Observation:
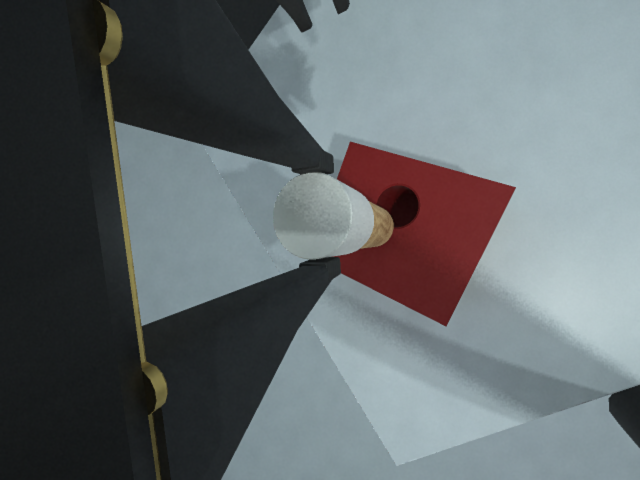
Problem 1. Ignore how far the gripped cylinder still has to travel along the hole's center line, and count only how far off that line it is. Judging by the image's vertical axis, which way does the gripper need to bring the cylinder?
Up
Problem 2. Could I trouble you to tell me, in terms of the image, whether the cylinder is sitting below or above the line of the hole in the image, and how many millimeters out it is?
Below, 15 mm
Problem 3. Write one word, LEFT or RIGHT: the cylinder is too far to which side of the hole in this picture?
LEFT
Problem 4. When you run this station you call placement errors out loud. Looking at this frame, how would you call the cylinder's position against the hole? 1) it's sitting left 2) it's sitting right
1
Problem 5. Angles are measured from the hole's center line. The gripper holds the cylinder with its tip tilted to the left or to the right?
The tip is tilted to the left.
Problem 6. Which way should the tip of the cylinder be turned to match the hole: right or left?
Right
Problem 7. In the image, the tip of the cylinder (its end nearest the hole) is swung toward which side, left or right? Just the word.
left
